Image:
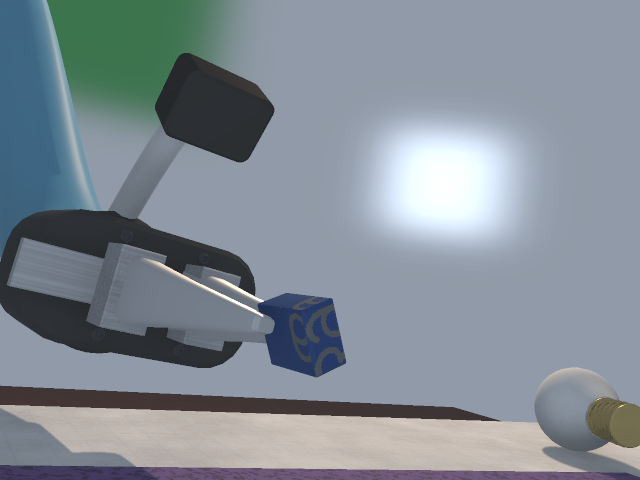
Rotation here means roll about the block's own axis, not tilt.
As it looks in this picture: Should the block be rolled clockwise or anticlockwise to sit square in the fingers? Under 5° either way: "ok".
clockwise

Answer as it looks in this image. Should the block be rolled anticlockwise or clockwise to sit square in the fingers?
clockwise
